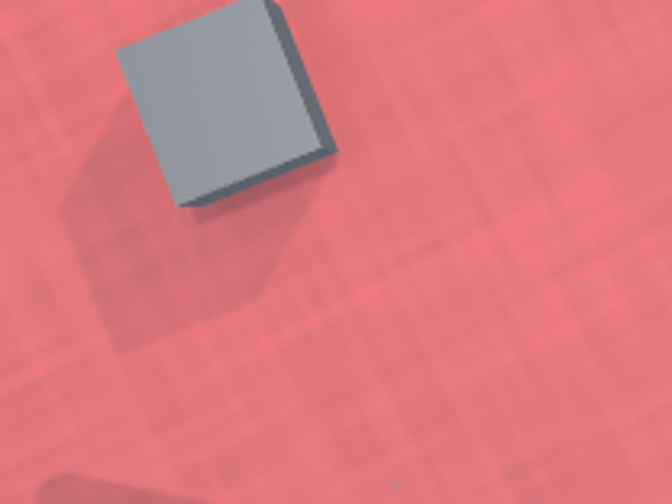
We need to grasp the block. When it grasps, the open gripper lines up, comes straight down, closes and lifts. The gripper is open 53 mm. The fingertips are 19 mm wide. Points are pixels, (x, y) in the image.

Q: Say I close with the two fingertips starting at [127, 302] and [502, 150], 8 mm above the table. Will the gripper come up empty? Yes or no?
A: Yes
